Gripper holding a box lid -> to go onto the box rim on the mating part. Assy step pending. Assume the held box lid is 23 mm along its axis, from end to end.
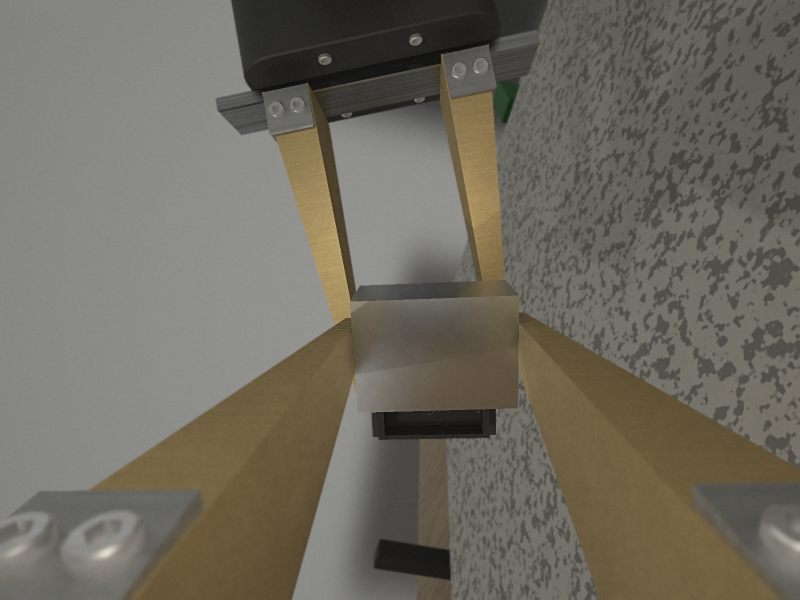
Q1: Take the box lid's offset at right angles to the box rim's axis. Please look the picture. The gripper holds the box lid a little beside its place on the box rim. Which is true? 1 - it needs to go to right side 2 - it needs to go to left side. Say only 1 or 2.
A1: 2
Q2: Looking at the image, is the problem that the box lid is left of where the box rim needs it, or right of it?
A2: It's right of it.
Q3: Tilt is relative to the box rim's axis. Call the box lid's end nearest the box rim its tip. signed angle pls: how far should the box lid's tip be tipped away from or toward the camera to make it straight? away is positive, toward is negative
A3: +2°
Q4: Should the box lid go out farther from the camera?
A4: Yes
